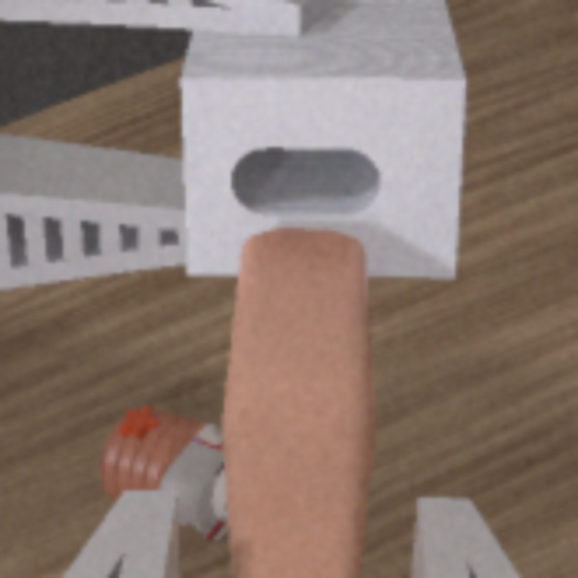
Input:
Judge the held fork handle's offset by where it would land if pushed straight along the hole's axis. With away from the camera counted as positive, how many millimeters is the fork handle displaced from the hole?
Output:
5.6 mm

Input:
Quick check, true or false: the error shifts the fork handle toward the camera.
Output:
False

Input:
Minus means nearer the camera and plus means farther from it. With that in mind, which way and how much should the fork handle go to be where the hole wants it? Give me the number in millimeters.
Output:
-5.6 mm
